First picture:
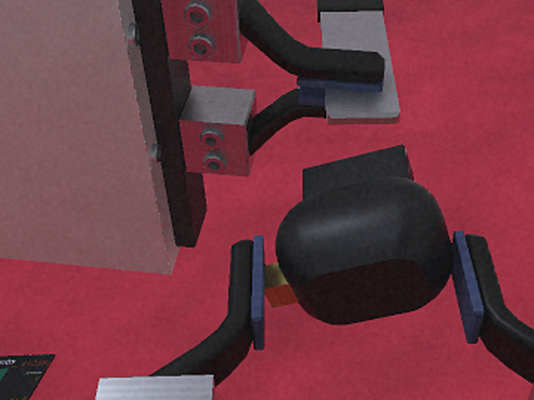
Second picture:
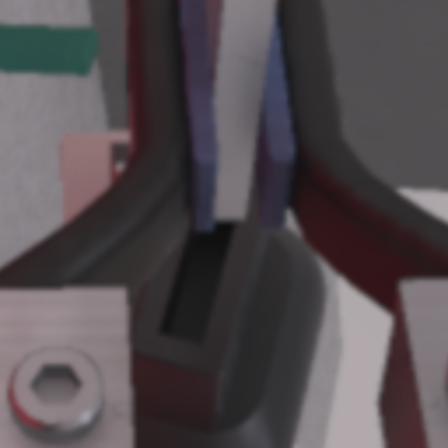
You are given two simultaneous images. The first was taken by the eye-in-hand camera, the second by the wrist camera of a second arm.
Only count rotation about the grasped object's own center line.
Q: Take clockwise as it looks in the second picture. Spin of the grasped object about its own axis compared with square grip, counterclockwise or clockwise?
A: Clockwise
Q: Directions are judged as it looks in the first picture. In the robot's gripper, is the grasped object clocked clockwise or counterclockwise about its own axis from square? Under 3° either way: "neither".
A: Counterclockwise
